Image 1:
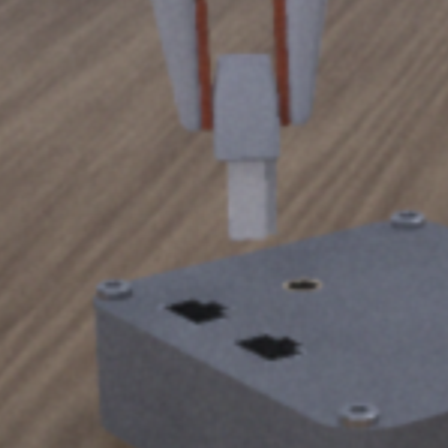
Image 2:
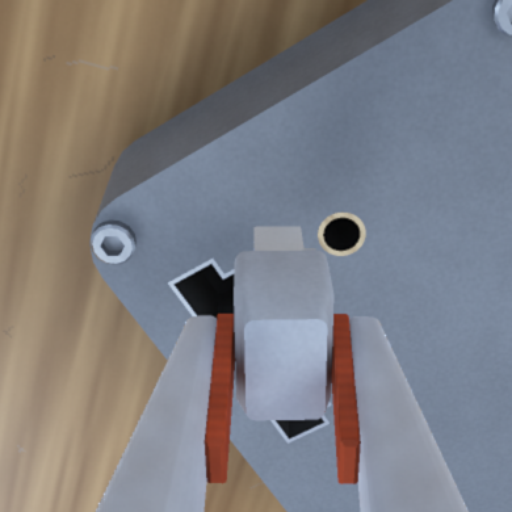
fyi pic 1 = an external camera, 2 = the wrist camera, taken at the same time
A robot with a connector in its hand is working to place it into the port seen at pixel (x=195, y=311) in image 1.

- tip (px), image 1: (246, 232)
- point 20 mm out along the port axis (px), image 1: (190, 206)
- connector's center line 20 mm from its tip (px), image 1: (245, 125)
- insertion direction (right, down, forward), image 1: [0.04, 0.93, 0.36]
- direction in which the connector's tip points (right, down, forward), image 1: [0.02, 0.96, 0.27]
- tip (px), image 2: (277, 264)
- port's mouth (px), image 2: (213, 302)
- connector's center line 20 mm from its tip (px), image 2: (282, 325)
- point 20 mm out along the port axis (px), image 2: (206, 372)
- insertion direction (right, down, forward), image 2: [-0.01, -0.54, 0.84]
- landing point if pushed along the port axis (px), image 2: (276, 232)
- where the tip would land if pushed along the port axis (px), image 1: (248, 287)

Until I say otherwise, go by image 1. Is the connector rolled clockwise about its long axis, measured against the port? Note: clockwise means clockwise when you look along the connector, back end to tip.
yes

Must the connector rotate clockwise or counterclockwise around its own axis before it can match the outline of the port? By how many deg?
31° counterclockwise

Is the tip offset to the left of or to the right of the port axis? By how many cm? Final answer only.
1.0 cm right

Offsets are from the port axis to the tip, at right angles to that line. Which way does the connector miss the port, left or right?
right

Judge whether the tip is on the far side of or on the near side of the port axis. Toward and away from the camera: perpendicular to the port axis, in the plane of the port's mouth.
far side

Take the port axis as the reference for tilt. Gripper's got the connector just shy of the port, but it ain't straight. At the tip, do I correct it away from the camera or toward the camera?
Away

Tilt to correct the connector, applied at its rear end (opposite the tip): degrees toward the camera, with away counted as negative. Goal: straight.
5°

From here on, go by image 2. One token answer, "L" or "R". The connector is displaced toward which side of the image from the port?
R

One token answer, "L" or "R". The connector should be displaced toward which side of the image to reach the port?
L
